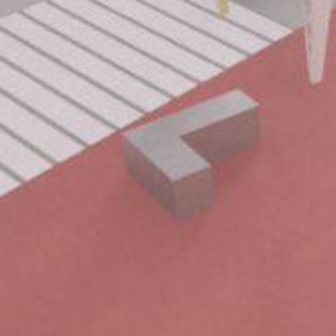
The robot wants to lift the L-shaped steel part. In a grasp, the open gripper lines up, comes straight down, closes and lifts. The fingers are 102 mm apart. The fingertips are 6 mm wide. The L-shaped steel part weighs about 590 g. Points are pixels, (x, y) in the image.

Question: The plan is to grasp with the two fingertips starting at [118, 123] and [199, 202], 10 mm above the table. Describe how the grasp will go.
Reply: It's held firmly, and lifts cleanly.
